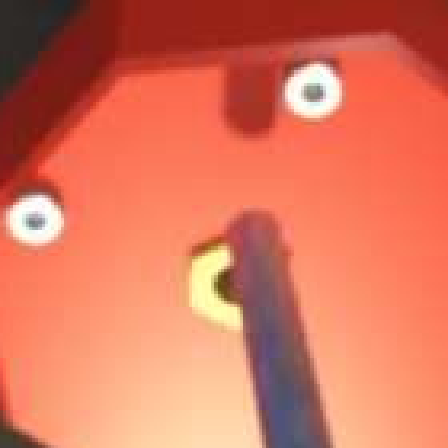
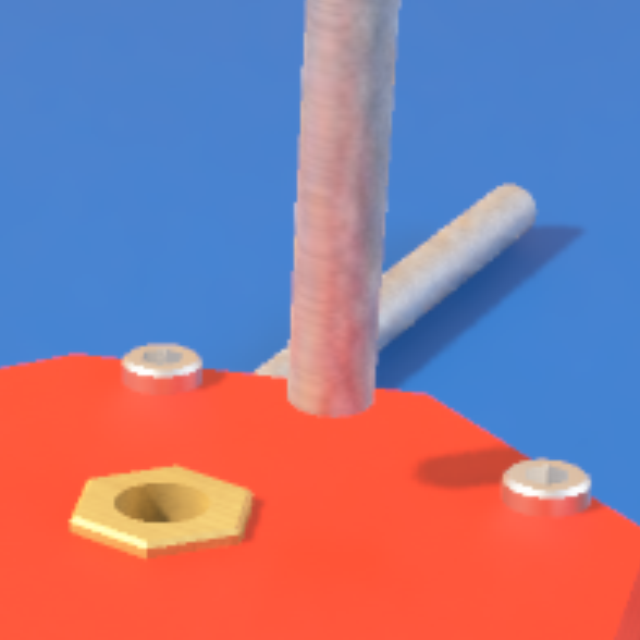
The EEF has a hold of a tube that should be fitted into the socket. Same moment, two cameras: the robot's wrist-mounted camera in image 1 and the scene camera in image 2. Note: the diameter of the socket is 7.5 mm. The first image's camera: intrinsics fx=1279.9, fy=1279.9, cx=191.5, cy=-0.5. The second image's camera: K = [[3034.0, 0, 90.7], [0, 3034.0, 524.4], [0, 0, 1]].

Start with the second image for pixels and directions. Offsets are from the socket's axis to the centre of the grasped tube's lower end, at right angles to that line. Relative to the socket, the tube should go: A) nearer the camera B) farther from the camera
A
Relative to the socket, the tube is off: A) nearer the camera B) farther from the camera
B
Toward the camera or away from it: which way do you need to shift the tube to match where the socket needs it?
Toward
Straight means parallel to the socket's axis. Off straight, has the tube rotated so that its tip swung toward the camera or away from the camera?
Away from the camera
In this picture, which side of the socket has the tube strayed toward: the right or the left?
It has strayed toward the right.
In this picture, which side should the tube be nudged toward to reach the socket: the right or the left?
It should be nudged toward the left.
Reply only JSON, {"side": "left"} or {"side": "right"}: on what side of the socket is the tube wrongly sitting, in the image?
{"side": "right"}
